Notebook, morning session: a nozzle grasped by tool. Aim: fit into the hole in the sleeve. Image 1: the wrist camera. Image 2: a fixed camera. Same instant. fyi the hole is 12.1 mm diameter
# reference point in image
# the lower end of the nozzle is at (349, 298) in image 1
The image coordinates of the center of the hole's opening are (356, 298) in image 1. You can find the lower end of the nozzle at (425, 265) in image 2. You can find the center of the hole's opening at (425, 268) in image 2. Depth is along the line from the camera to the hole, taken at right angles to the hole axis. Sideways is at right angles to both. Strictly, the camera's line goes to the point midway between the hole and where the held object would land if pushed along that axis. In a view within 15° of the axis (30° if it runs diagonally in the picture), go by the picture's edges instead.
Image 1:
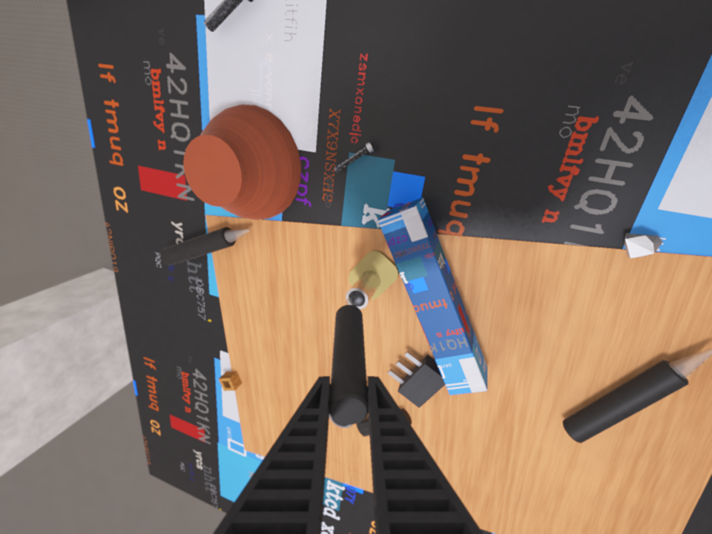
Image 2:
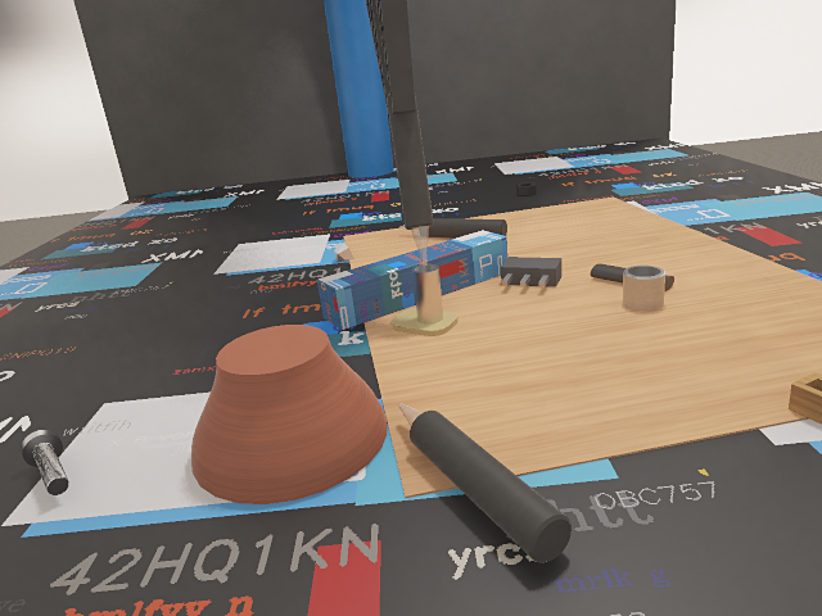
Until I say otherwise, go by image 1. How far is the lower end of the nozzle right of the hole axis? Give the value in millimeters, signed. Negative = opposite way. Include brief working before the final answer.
Leading end at (349, 298), hole at (356, 298)
Gap along the axis ≈ 3.1 mm
Pushed straight in, it lands at (350, 296)
Its miss has a component of 6.0 px left
Scale that way ≈ 1.49 px/mm
Offset = 6.0 / 1.49 = 4.0 mm
Final answer: -4.0
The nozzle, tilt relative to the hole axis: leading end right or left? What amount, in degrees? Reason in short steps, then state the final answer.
Leading end at (349, 298)
50 mm back along its center line: (348, 342)
If it were straight, that would be at (317, 338)
The difference has a component of 27.0 px right
At about 1.86 px/mm, that's 27.0 / 1.86 = 14.5 mm
Its back end leans asin(14.5 / 50) = 17° that way, so its leading end points left
Final answer: 17 degrees left
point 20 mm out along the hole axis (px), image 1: (346, 312)
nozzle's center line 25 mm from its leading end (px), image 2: (418, 222)
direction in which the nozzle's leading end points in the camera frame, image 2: [0.14, 0.99, 0.02]
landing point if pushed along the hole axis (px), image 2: (425, 270)
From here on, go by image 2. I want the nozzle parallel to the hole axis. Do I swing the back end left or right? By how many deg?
2 degrees right
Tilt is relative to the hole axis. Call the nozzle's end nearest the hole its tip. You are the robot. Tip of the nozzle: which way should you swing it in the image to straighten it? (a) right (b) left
b
